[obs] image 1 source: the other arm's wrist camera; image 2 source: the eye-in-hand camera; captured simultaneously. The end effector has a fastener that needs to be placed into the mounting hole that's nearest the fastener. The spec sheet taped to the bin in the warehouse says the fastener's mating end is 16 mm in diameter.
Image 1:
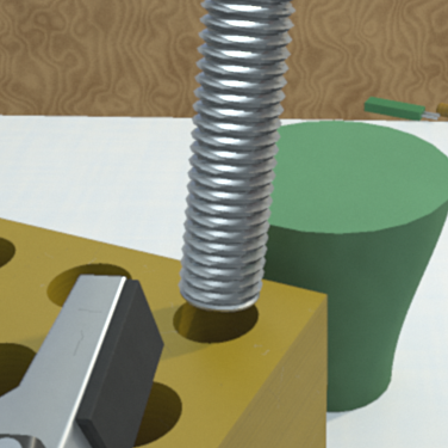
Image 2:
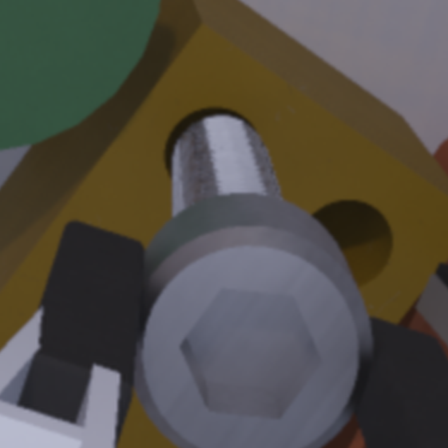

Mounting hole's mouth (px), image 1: (216, 317)
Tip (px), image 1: (219, 293)
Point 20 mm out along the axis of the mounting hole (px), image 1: (209, 231)
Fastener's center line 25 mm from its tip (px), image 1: (231, 174)
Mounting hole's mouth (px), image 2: (213, 154)
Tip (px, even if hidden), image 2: (220, 161)
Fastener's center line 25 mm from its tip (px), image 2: (226, 196)
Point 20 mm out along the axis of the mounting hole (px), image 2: (228, 200)
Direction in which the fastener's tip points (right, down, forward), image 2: [0.00, -0.03, 1.00]
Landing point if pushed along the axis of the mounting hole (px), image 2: (216, 148)
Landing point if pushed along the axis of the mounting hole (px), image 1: (221, 317)
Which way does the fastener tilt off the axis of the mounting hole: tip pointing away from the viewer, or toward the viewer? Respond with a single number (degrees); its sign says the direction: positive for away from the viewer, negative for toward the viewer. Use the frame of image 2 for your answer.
10
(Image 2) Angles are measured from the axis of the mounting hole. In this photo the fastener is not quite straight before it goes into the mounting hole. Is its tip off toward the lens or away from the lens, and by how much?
Away from the lens, 10°
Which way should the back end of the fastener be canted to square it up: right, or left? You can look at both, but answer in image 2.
It should be canted right.
